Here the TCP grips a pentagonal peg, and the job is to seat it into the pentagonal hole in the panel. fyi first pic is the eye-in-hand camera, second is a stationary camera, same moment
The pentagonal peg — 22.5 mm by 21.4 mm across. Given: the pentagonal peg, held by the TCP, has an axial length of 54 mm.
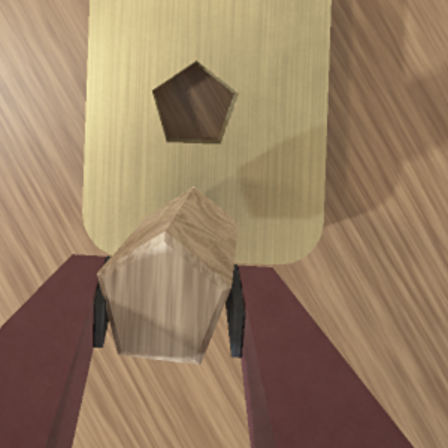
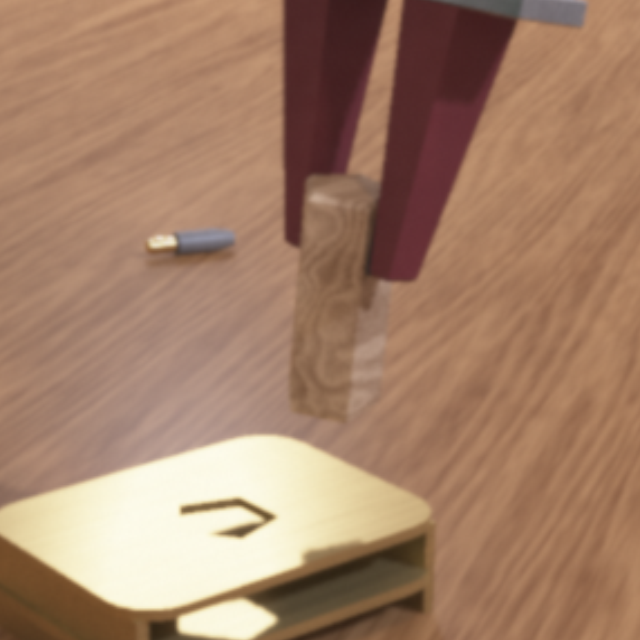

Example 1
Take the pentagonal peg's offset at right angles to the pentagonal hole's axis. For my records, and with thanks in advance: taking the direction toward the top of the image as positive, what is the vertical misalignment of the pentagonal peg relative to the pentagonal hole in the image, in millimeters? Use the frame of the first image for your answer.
-30.9 mm
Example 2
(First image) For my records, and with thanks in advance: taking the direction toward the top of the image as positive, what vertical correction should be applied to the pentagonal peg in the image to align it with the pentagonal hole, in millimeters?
+30.9 mm
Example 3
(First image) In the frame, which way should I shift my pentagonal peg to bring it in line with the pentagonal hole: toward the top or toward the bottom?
top
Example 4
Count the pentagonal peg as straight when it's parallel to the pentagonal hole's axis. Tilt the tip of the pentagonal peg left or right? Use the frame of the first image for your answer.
Left
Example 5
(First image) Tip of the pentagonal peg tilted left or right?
Right
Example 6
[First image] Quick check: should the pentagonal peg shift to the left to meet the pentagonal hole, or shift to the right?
It should shift to the right.
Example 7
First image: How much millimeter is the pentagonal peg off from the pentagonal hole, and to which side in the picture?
1.1 mm to the left
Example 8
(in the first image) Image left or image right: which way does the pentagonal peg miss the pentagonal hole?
Image left
